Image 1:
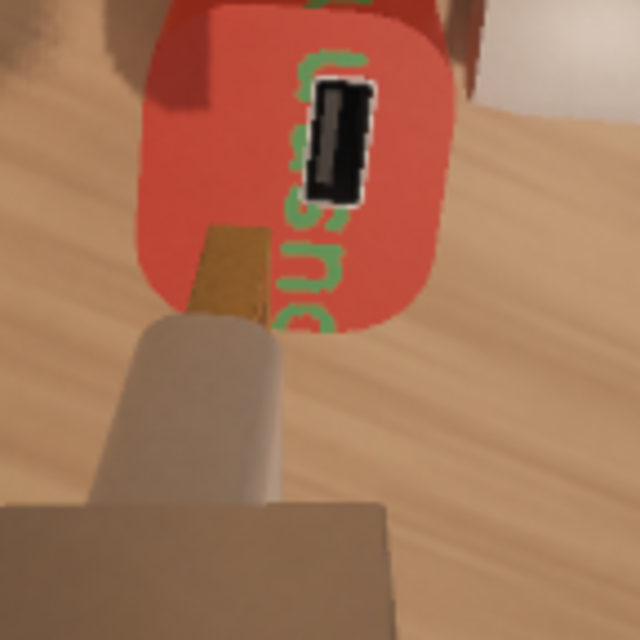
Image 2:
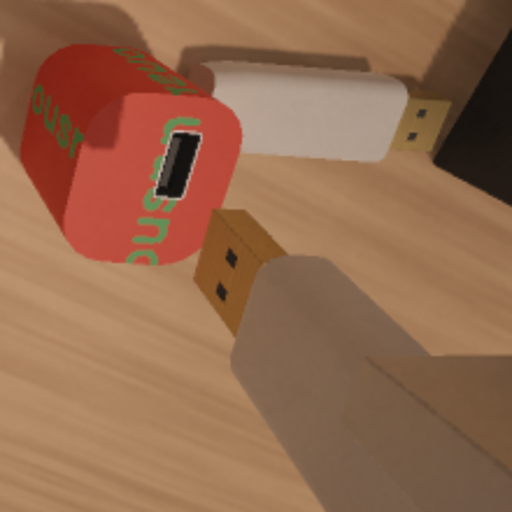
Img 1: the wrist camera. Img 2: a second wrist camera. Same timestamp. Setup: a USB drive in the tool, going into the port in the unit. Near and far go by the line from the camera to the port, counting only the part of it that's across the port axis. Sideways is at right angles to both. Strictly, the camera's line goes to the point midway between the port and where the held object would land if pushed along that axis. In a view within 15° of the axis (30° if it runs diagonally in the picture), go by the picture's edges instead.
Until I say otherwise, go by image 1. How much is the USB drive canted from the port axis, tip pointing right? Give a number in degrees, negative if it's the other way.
+4

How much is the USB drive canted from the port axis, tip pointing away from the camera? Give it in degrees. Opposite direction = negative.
-2

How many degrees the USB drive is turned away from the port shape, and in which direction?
4° counterclockwise

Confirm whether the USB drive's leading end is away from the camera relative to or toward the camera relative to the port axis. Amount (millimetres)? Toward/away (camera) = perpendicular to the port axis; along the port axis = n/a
0.4 mm toward
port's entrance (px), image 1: x=338, y=142
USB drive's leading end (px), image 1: x=240, y=294
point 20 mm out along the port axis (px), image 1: x=340, y=293
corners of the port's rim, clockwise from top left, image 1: x=316, y=78, x=373, y=82, x=358, y=205, x=303, y=201
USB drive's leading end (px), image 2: x=217, y=244
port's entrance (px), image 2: x=177, y=165
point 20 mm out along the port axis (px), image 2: x=262, y=244
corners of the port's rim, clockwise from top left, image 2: x=172, y=131, x=201, y=134, x=181, y=198, x=154, y=196
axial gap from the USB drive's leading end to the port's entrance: 20.9 mm
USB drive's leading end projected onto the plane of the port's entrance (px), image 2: x=137, y=161
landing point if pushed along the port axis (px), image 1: x=258, y=135
